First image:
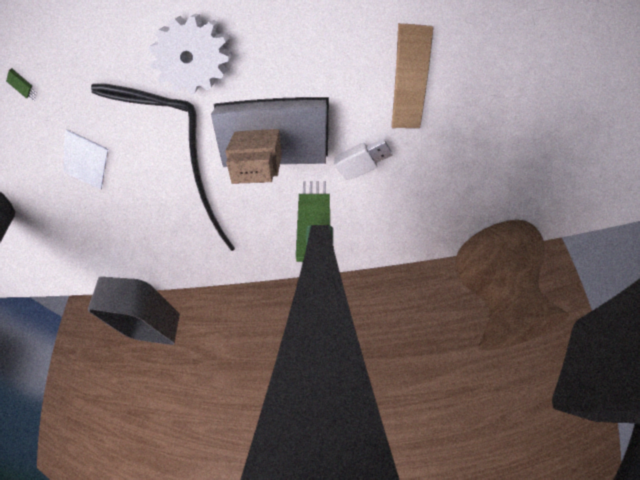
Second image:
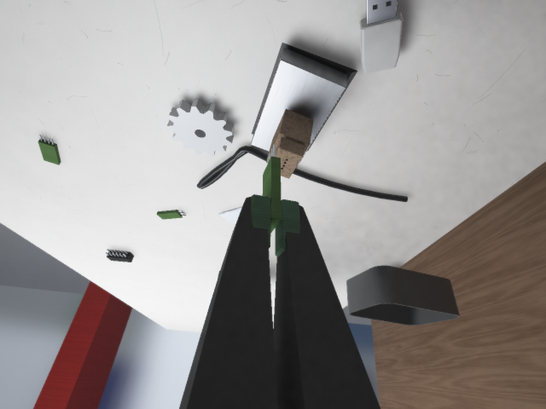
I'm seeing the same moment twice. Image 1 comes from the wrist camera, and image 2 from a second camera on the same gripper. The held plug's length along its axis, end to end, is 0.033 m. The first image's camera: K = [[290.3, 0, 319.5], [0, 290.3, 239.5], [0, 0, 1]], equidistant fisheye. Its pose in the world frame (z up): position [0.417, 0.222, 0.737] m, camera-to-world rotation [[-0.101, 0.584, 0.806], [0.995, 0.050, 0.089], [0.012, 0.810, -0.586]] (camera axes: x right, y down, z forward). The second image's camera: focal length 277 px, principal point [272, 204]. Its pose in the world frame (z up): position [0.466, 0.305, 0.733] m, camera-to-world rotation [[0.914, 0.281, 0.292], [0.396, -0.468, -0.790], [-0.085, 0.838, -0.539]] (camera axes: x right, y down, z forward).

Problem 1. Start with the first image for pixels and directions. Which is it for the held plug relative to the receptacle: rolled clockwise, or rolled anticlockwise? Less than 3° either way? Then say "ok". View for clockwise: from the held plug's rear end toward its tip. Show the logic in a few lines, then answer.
Across its tip, its midline runs from [303, 181] to [325, 181]
Matched to the receptacle, that would run from [303, 181] to [325, 181]
So it's rolled about 0°
=> ok
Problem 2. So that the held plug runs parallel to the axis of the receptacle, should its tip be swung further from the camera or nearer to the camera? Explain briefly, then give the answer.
If it were straight, the held plug would be seen about 37° from end-on
It's seen about 48° from end-on
Its rear end leans 48 - 37 = 11° further from the camera, so its tip points nearer to the camera
=> further
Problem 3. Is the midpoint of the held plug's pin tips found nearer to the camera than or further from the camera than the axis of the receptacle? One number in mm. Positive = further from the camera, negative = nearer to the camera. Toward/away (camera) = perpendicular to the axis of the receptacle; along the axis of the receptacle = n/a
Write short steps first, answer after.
The first image: tip at [314, 181], receptacle at [249, 172]
The second image: tip at [271, 151], receptacle at [284, 164]
Let g be the gap along the axis, d the offset away from the first image's camera, and s the offset to the right in the first image
s ≈ 28.0 mm
In the first image it looks -3.8 mm out along the axis: 0.6 g + 0.79 d - 0.13 s = -3.8
In the second image it looks -6.1 mm across the axis (right is positive): 0.91 d + 0.41 s = -6.1
Solving: g = 25.2 mm, d = -19.3 mm
=> -19.3
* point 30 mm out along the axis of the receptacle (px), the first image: [237, 215]
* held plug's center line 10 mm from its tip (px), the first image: [314, 202]
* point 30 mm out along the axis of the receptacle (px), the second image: [274, 209]
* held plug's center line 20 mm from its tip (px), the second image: [271, 193]
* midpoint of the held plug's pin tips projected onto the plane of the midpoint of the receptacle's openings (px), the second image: [282, 111]
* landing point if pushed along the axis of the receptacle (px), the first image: [314, 148]
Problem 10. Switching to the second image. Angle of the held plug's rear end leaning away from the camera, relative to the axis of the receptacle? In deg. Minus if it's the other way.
+3
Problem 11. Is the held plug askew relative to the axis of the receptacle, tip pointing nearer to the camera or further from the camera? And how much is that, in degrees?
3° nearer
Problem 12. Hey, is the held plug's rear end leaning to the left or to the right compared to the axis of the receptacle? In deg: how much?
11° right
